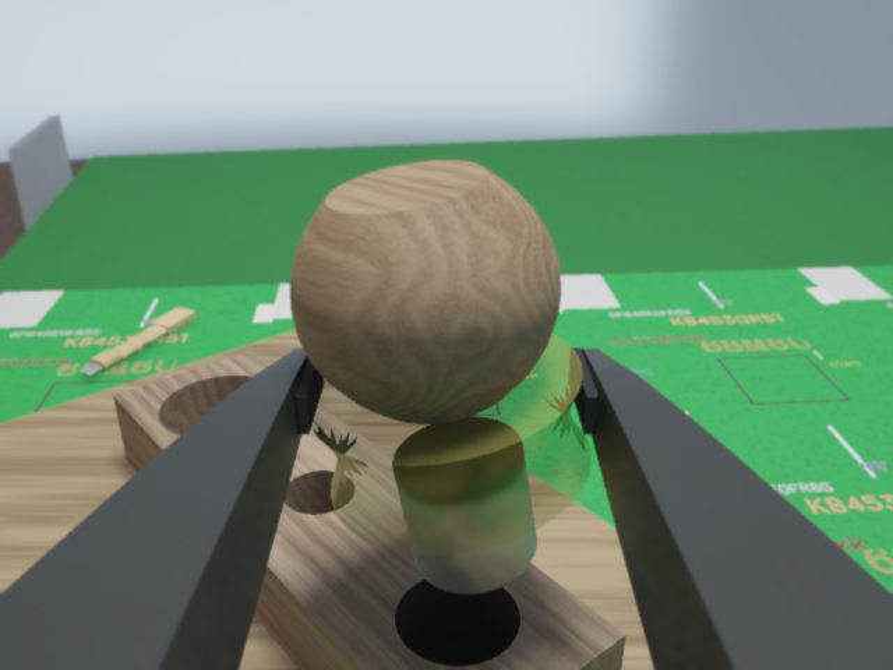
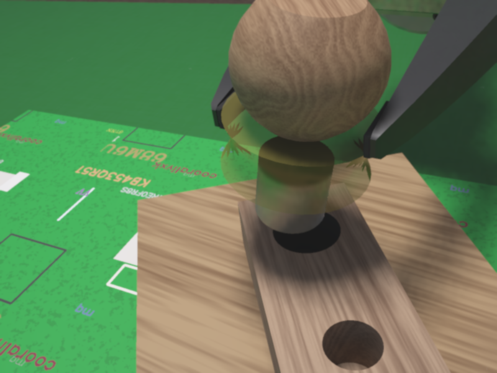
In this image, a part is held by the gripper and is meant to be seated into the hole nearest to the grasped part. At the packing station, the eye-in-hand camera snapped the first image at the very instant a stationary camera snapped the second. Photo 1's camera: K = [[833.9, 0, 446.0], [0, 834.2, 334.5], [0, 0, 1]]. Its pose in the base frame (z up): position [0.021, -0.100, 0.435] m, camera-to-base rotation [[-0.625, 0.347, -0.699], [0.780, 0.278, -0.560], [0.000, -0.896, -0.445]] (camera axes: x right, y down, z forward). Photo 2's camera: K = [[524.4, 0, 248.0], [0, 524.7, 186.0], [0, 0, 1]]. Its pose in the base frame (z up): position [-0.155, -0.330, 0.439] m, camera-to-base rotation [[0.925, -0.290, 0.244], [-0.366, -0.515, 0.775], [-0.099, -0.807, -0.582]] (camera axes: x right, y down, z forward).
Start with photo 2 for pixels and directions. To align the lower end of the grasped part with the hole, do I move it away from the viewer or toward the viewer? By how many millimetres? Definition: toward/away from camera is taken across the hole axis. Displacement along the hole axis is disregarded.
3 mm away
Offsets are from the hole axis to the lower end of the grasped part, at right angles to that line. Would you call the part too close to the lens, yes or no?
Yes
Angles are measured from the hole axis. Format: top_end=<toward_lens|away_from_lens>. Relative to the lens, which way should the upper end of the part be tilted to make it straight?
top_end=away_from_lens
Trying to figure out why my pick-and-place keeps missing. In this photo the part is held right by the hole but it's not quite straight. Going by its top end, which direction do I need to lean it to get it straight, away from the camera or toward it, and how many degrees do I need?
Away from the camera, 4.3°
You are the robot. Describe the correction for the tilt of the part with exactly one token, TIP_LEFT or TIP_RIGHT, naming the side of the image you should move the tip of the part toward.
TIP_RIGHT
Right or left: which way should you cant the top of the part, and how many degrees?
Left, 8.4 degrees
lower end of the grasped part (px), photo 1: (476, 550)
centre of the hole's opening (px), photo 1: (457, 616)
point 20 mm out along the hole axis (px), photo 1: (458, 544)
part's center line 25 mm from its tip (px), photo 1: (457, 456)
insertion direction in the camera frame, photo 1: [0.00, 0.90, 0.44]
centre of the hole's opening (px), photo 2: (306, 229)
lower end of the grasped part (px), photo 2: (289, 209)
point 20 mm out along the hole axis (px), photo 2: (304, 190)
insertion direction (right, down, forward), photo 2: [0.10, 0.81, 0.58]
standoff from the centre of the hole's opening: 13 mm
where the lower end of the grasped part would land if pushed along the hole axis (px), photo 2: (291, 235)
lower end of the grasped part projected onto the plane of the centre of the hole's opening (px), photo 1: (475, 597)
